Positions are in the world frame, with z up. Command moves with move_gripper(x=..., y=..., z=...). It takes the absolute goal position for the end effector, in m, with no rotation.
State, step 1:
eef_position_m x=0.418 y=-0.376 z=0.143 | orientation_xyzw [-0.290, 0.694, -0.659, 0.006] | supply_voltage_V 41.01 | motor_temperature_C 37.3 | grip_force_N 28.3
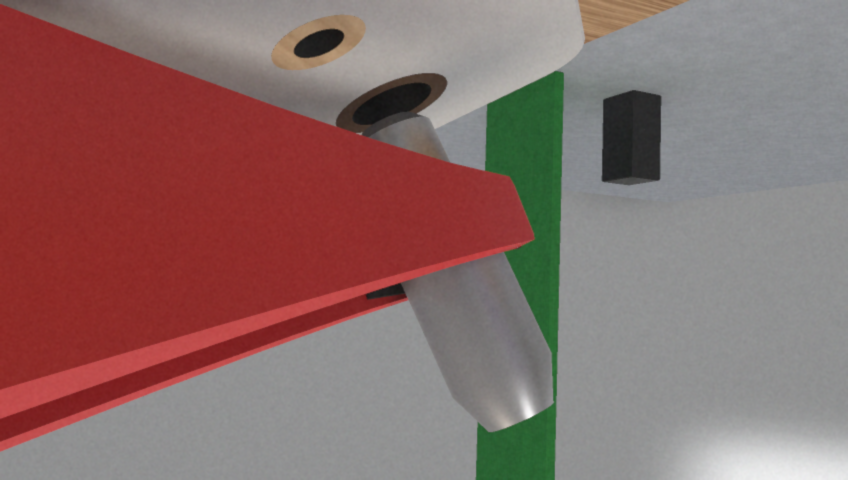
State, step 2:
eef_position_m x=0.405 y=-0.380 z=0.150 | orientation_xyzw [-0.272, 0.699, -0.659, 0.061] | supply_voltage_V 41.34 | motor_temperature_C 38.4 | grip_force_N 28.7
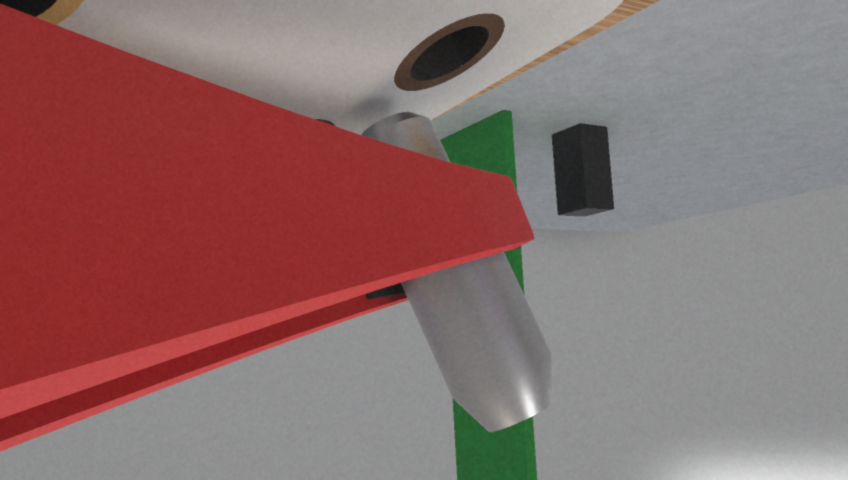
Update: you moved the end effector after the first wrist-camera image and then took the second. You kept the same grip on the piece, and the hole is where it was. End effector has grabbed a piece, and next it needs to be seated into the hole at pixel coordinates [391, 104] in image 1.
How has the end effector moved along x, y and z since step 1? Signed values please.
x=-0.013 y=-0.004 z=0.007

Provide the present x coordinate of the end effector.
0.405 m
